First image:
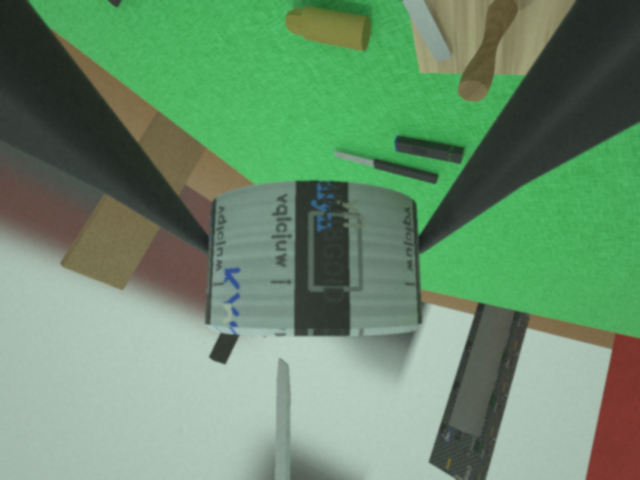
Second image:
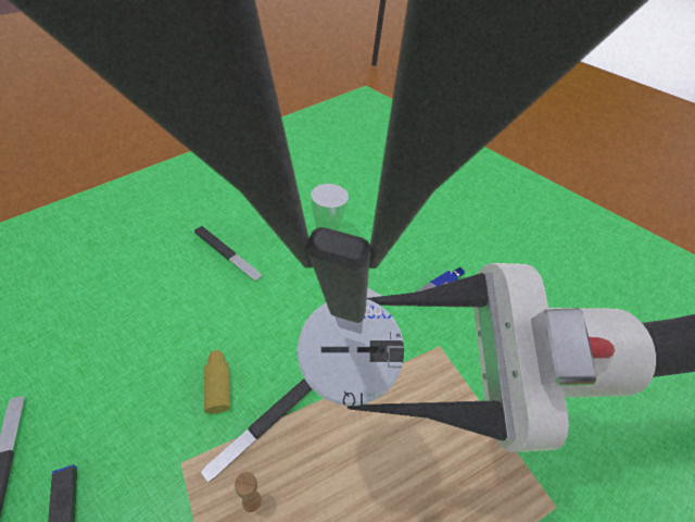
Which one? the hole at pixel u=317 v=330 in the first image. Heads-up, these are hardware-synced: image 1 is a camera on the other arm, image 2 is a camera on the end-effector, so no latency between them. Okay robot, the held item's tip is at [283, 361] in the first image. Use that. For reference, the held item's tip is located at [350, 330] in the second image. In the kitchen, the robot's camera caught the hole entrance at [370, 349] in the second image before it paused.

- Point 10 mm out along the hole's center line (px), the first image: [317, 365]
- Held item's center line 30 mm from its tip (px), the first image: [282, 459]
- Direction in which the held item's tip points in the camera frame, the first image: [0.00, -0.99, 0.14]
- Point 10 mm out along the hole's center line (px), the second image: [371, 348]
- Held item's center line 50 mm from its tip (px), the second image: [348, 315]
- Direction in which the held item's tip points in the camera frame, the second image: [0.03, 0.32, 0.95]
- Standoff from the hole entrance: 10.8 mm
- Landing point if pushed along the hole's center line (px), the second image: [350, 332]
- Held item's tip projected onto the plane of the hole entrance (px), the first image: [284, 327]

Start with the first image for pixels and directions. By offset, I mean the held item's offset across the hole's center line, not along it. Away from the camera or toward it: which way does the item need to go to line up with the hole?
toward

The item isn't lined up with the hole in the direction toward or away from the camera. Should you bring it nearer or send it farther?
Nearer

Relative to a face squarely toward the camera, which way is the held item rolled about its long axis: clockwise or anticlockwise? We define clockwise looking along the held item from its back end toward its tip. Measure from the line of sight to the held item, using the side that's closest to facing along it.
Clockwise

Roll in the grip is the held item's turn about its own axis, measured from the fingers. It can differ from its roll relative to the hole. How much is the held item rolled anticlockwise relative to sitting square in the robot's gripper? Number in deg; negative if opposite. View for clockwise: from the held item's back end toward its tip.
-16

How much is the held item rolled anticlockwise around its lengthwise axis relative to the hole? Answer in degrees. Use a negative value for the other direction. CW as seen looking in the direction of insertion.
-16

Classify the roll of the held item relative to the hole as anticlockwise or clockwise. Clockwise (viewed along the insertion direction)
Clockwise

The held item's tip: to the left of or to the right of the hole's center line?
Left

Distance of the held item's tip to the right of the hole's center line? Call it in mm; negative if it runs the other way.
-10.5

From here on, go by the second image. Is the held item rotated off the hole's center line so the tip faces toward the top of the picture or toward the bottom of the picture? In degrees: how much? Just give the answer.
0°

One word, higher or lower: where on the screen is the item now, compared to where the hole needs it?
higher

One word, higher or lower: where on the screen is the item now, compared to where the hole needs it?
higher
